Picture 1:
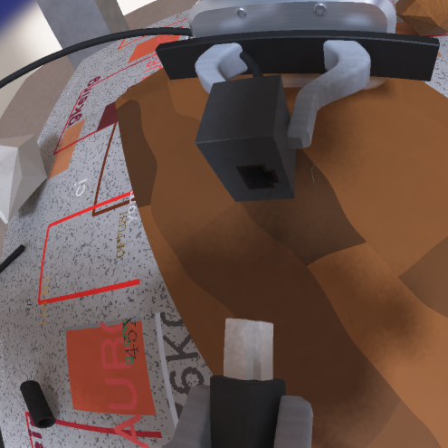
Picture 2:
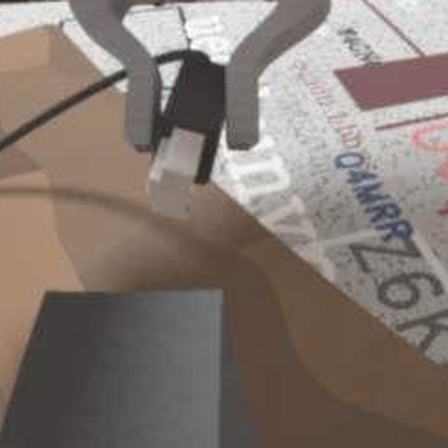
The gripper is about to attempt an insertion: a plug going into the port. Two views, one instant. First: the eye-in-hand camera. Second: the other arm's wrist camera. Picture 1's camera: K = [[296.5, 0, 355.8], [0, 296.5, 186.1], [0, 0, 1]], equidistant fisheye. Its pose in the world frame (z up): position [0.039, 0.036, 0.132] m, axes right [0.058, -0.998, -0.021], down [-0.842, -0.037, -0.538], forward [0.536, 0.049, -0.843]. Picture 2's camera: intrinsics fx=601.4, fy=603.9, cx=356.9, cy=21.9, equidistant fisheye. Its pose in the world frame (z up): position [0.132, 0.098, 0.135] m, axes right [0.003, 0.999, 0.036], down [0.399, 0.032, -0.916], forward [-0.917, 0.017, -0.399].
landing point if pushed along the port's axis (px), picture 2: (144, 375)
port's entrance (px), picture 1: (256, 177)
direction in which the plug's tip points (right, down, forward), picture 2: [0.09, 0.37, -0.92]

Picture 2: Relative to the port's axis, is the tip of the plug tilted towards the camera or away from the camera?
away

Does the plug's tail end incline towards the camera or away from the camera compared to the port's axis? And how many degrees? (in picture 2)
2° towards
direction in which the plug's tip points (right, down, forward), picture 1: [-0.03, -0.86, 0.51]
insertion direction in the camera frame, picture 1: [-0.08, -0.87, 0.49]
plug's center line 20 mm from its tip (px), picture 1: (248, 397)
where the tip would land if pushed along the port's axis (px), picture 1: (257, 173)

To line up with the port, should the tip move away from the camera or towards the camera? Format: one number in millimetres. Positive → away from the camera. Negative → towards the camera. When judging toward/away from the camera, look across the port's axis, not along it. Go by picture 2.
2.0

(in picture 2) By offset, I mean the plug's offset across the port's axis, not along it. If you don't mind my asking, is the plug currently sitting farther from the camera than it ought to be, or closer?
closer

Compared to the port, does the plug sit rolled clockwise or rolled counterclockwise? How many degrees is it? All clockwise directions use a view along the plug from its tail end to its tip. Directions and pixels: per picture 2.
19° counterclockwise

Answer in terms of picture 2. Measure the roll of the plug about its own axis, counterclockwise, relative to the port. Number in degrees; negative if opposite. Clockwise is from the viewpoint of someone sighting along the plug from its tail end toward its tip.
19
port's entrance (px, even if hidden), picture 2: (154, 384)
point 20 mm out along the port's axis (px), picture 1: (251, 237)
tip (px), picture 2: (173, 195)
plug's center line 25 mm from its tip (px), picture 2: (191, 128)

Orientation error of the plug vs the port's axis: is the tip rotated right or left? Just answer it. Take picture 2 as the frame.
left

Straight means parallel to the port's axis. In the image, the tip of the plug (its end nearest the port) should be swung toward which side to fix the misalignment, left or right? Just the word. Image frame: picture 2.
right
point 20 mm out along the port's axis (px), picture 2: (167, 289)
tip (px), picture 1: (250, 321)

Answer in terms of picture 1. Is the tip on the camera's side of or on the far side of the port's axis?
camera's side
